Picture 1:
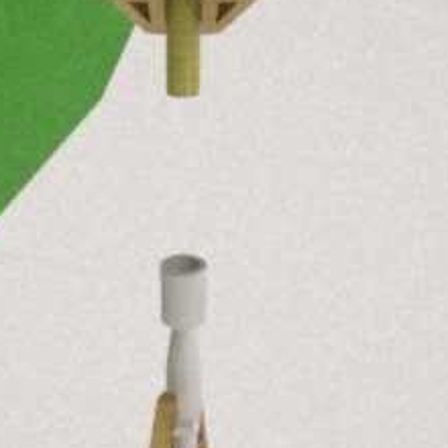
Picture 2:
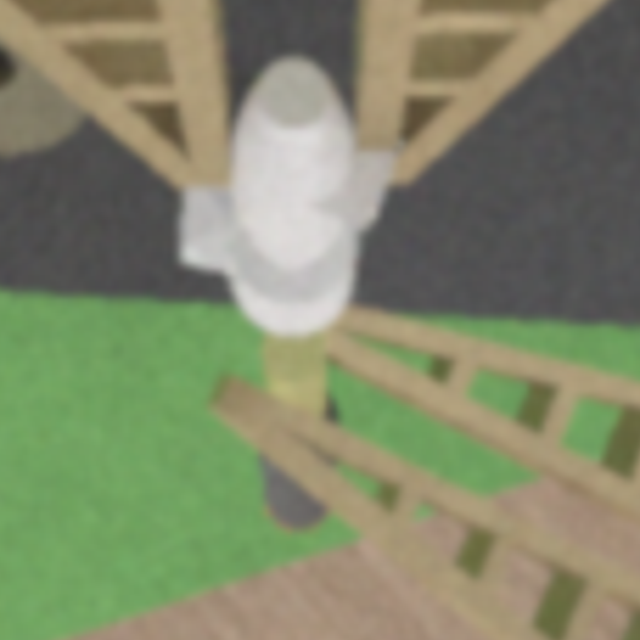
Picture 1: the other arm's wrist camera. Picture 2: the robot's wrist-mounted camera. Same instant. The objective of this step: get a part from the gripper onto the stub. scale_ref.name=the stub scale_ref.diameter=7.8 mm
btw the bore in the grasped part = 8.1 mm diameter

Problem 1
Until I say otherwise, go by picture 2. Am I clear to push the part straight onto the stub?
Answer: Yes. It's lined up and straight, so slide it straight on.
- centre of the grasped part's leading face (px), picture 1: [183, 264]
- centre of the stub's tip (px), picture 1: [183, 92]
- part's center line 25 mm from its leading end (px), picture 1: [183, 346]
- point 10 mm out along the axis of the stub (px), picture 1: [183, 134]
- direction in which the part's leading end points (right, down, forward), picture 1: [0.00, -0.89, -0.46]
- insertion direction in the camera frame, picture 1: [0.00, -0.88, -0.47]
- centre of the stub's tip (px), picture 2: [294, 350]
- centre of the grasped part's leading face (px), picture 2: [292, 274]
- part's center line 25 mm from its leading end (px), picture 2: [292, 217]
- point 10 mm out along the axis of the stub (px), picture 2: [294, 335]
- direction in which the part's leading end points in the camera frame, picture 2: [0.00, -0.03, 1.00]
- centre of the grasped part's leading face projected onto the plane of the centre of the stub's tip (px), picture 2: [294, 352]
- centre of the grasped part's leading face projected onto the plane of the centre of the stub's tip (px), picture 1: [183, 92]
